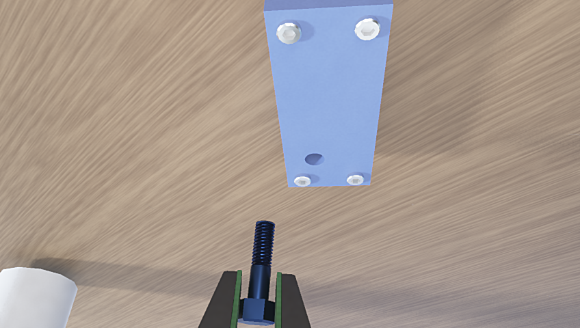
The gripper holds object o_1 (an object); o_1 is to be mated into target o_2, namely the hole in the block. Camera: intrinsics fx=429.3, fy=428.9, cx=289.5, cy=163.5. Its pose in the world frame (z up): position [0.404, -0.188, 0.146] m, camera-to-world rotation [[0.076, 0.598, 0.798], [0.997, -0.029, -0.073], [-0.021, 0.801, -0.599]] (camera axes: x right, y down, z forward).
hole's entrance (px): (314, 159)
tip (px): (265, 223)
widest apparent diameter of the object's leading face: 20 px
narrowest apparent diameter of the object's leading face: 6 px
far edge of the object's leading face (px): (266, 226)
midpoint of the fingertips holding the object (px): (259, 280)
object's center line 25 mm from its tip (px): (256, 312)
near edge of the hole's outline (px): (315, 153)
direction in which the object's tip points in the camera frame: [0.07, -0.89, 0.45]
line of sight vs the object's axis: 72°
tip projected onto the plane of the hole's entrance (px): (269, 153)
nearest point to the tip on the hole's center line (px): (315, 228)
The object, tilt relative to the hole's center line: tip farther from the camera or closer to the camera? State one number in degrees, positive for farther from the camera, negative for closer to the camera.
-10
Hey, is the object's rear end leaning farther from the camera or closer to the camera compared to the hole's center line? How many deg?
farther, 10°
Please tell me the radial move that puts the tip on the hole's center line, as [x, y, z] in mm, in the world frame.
[3.8, 14.7, 0.0]
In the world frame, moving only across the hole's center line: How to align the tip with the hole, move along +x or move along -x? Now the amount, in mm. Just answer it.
+x, 4 mm
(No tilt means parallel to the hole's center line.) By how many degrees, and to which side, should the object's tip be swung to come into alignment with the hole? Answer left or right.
3 degrees, left
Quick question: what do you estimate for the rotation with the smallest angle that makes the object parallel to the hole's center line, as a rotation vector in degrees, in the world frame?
[-4, -10, 0]
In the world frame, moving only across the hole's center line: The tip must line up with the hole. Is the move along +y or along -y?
+y
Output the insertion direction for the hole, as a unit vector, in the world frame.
[0.00, 0.00, -1.00]
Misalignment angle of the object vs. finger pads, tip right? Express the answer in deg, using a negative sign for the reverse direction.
2
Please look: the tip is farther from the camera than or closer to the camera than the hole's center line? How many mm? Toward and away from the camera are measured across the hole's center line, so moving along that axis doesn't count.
closer, 3 mm
